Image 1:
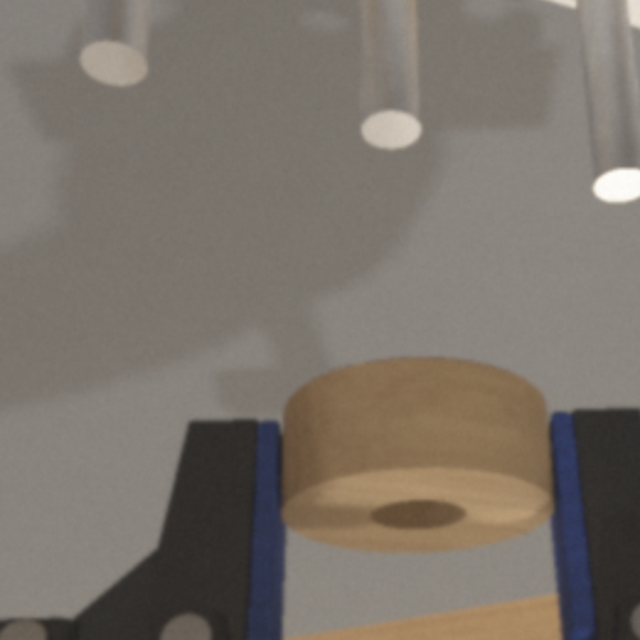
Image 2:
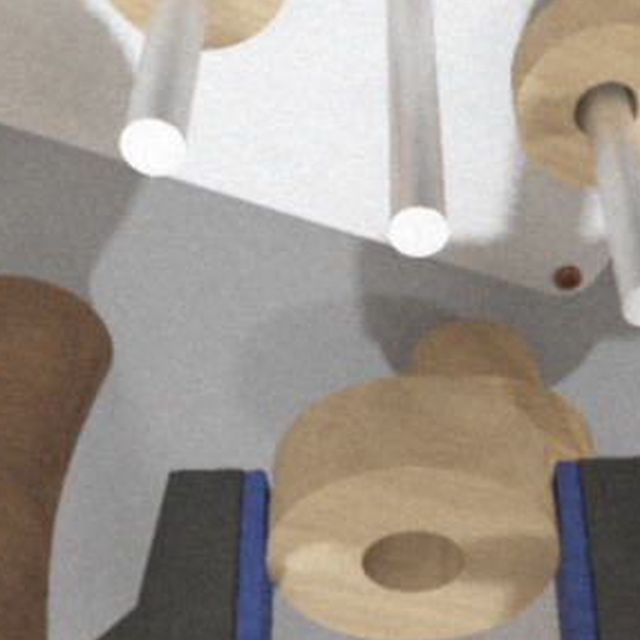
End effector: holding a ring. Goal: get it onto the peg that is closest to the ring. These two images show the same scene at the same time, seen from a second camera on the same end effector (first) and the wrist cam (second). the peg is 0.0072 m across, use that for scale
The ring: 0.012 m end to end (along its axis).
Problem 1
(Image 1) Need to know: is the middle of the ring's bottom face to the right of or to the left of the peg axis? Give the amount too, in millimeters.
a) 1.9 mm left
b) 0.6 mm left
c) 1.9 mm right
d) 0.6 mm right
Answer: c

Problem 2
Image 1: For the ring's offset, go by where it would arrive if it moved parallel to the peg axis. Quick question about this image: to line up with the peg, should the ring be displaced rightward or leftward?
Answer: It should be displaced leftward.
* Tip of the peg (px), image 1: [391, 130]
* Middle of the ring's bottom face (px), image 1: [415, 413]
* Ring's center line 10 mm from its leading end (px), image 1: [417, 499]
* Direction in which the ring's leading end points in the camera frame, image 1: [-0.03, -0.93, 0.36]
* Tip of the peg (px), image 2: [418, 232]
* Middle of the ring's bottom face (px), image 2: [410, 472]
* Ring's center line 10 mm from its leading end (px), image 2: [412, 549]
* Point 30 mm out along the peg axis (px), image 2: [426, 408]
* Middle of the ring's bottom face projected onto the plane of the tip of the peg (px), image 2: [403, 238]
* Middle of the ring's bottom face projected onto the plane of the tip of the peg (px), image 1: [406, 125]

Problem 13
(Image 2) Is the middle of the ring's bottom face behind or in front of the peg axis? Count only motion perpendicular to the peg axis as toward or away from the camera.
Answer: Behind

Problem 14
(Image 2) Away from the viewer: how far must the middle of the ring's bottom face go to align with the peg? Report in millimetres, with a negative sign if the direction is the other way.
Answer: -0.9
